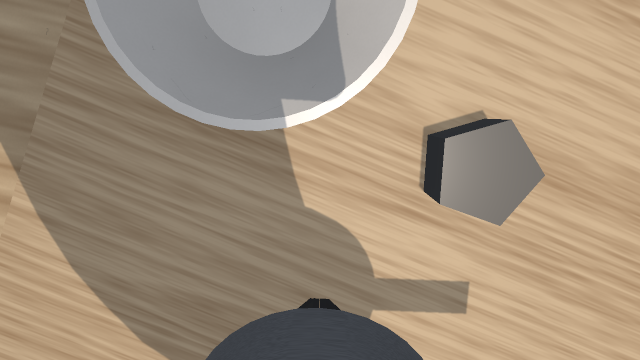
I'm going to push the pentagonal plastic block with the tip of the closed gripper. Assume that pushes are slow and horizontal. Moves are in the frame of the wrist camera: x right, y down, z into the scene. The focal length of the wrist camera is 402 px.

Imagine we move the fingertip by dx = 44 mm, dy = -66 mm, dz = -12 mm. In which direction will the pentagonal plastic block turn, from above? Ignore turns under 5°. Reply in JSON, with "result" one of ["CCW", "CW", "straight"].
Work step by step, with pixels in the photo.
The push goes from (319, 306) to (436, 140).
In the photo, it goes mostly up.
The center of mass is at (475, 168).
The push's line passes left of the center of mass.
Pushing up, left of the center of mass, turns it clockwise.
Answer: {"result": "CW"}
